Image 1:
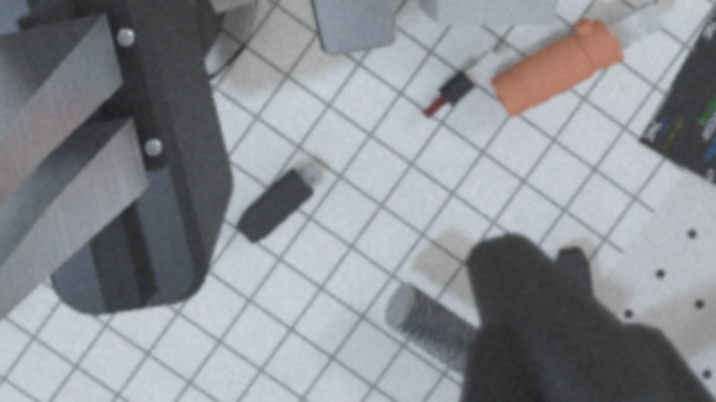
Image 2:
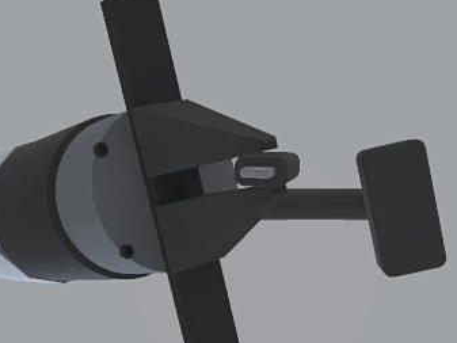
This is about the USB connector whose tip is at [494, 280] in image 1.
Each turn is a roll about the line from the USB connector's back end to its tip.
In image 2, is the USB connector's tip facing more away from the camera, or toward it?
toward
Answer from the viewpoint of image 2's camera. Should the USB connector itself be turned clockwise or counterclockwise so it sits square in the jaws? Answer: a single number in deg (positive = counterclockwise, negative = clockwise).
+13.7
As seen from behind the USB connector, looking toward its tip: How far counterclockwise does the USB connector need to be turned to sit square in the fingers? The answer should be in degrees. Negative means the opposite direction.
-13.7
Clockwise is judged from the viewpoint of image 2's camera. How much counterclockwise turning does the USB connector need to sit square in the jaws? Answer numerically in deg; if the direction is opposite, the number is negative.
+13.7
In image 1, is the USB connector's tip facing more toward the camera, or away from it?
away
